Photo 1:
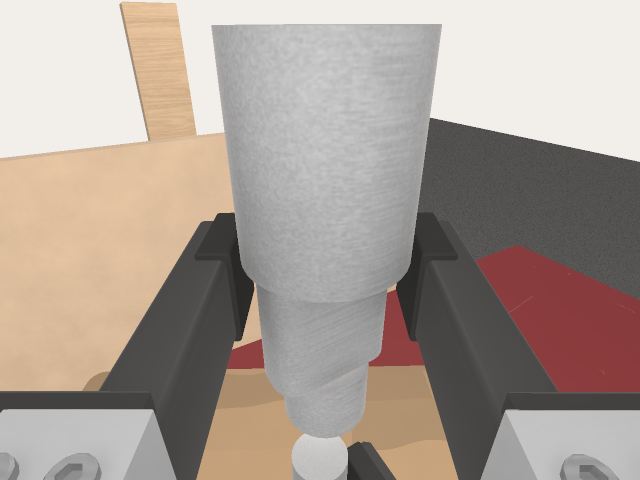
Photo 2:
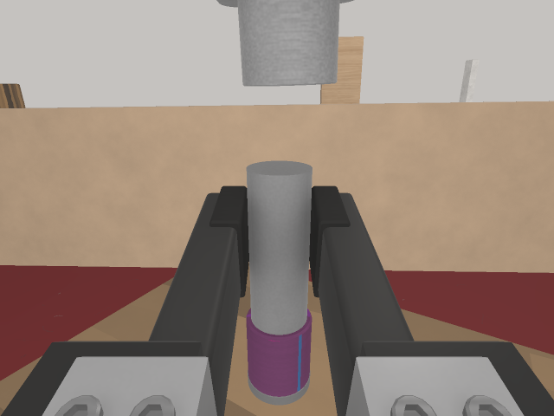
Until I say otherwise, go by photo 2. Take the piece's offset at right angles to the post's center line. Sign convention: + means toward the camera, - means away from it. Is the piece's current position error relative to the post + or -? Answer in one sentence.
The error is -.
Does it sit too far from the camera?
Yes.
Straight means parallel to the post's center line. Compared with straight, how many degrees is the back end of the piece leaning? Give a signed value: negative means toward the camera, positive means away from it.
-2°
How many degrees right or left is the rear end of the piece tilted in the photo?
2° left.
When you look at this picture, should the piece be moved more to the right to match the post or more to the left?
left
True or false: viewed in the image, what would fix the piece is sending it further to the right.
False
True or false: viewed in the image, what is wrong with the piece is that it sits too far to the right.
True
